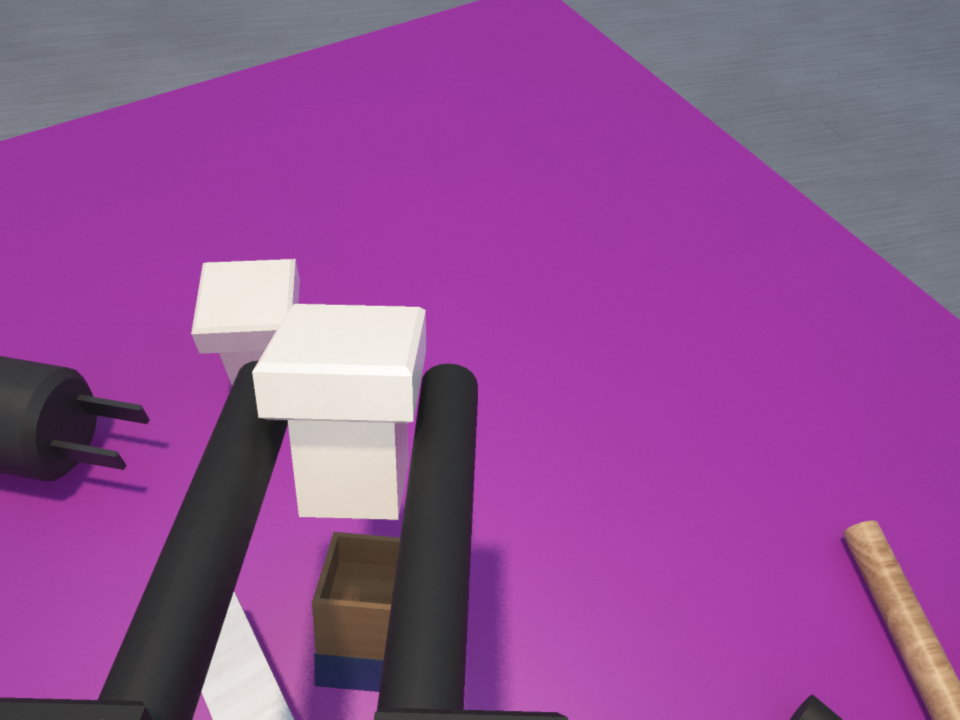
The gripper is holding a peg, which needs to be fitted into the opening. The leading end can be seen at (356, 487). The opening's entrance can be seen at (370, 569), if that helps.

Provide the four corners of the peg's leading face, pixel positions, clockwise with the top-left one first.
(319, 458), (408, 461), (398, 519), (299, 516)
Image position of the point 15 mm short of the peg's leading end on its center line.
(351, 414)
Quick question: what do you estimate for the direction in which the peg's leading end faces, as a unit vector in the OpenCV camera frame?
[-0.02, 0.88, 0.47]
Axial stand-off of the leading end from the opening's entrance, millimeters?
32 mm
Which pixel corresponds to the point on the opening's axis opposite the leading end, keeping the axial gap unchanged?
(367, 449)
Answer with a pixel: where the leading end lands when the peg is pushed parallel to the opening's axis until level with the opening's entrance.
(360, 610)
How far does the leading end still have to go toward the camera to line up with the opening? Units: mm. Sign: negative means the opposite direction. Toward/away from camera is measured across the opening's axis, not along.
-10
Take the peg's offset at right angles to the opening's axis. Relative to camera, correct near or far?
Far
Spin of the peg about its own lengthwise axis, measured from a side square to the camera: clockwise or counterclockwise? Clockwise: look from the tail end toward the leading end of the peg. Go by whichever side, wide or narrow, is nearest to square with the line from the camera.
clockwise
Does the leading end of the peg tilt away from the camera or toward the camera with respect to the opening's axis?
toward
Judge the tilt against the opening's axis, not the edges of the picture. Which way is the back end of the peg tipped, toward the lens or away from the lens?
Away from the lens
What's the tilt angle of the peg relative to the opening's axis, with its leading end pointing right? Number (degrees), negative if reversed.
2
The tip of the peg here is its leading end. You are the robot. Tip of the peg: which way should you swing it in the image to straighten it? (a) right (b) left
b
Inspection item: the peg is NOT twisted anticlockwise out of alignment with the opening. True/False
False
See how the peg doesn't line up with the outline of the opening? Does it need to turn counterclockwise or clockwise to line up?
clockwise
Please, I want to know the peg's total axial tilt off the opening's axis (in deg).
5
